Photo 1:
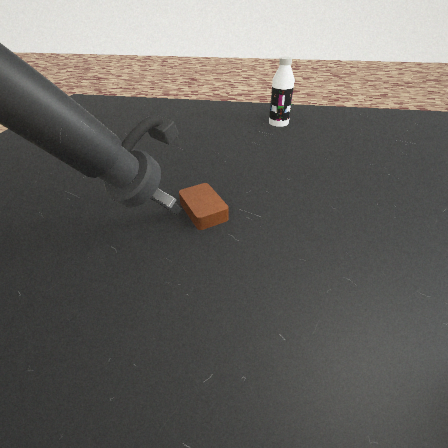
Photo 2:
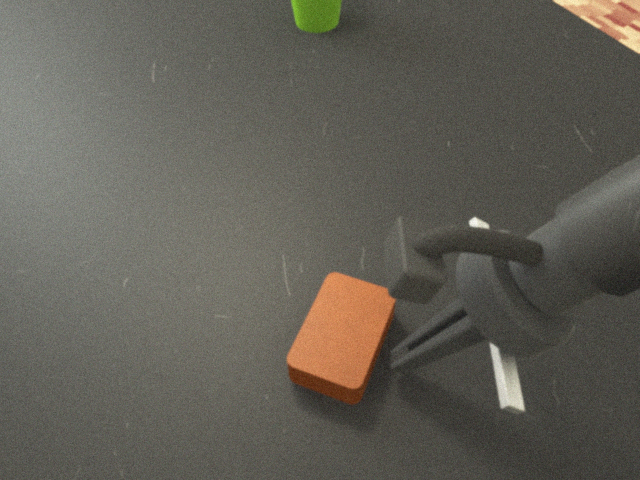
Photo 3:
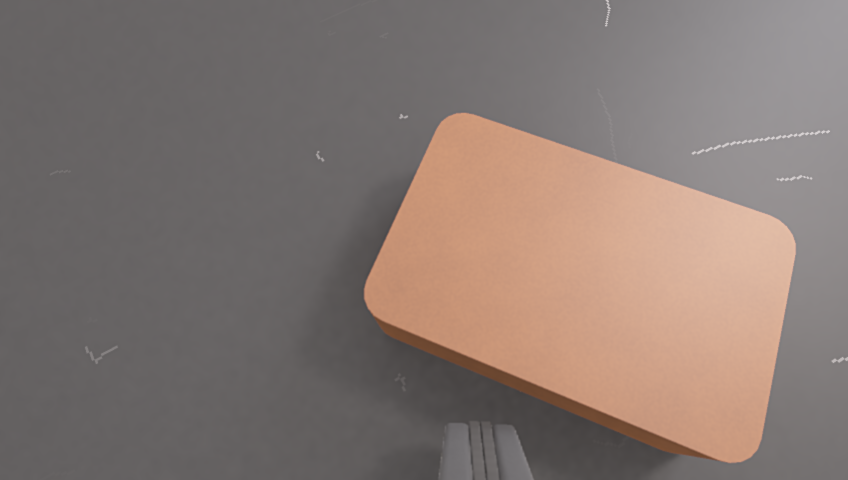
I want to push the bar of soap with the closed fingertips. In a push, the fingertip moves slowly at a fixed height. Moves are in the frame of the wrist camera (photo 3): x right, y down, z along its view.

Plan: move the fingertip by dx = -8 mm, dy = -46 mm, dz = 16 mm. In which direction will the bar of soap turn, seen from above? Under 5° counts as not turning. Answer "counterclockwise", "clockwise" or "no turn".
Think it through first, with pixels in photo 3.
The push goes from [478, 445] to [440, 243].
In photo 3, it goes mostly up.
The center of mass is at [567, 280].
The push's line passes left of the center of mass.
Pushing up, left of the center of mass, turns it clockwise.
Answer: clockwise
